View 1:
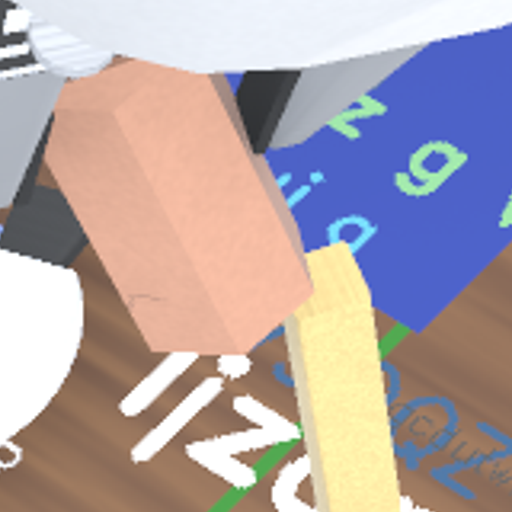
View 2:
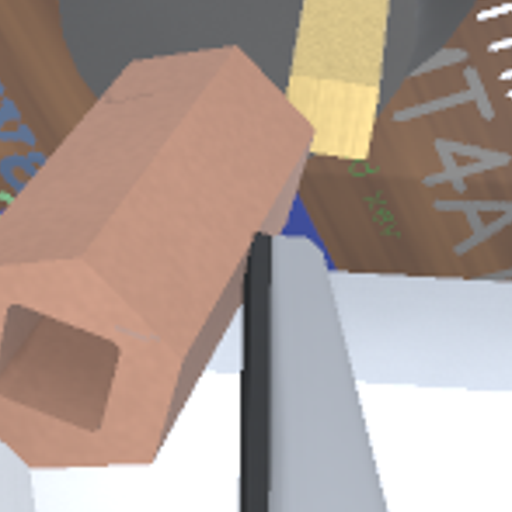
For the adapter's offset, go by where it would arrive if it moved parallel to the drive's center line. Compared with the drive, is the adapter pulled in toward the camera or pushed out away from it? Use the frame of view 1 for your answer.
Pulled in
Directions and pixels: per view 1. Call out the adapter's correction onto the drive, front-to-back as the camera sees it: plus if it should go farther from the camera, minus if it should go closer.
+2.2 mm
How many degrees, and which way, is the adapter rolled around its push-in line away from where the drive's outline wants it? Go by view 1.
7° clockwise.
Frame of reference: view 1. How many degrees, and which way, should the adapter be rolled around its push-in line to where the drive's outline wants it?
7° counterclockwise.
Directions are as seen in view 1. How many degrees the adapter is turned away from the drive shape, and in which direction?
7° clockwise
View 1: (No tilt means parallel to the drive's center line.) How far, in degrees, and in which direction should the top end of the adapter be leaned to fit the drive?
11° to the right
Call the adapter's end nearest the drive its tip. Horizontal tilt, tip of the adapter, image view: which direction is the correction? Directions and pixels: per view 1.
Left
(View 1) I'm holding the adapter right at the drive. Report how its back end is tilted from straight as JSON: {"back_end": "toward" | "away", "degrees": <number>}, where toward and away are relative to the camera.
{"back_end": "away", "degrees": 5}
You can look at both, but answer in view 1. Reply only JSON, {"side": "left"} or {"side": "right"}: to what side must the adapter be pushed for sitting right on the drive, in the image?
{"side": "right"}
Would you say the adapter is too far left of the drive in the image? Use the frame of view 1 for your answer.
Yes
